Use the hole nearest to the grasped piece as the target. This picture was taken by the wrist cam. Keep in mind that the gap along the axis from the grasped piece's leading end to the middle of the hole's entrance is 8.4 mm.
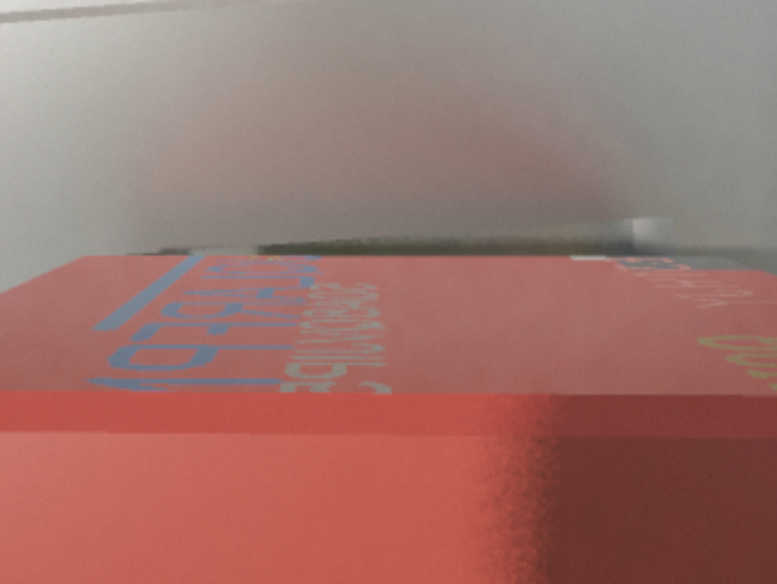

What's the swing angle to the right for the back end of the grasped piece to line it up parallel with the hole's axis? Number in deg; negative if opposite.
0
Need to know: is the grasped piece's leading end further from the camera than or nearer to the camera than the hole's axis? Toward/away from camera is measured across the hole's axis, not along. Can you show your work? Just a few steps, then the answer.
Leading end at (398, 362), hole at (387, 339)
Gap along the axis ≈ 8.4 mm
Pushed straight in, it lands at (388, 317)
Its miss has a component of 21.5 px nearer to the camera
Scale that way ≈ 13.54 px/mm
Offset = 21.5 / 13.54 = 1.6 mm
So: Nearer
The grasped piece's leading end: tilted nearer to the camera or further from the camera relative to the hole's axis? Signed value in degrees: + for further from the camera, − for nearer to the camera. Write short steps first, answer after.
If it were straight, the grasped piece would be seen about 22° from end-on
It's seen about 11° from end-on
Its back end leans 22 - 11 = 11° nearer to the camera, so its leading end points further from the camera
So: 11
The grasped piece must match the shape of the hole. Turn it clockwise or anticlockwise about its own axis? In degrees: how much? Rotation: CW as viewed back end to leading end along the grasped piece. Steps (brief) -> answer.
Across its leading end, its midline runs from (97, 361) to (706, 364)
Matched to the hole, that would run from (97, 381) to (704, 343)
So it's rolled about 4° clockwise
So: Anticlockwise, 4 degrees
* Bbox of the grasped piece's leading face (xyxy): [94, 269, 714, 461]
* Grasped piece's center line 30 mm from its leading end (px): (426, 514)
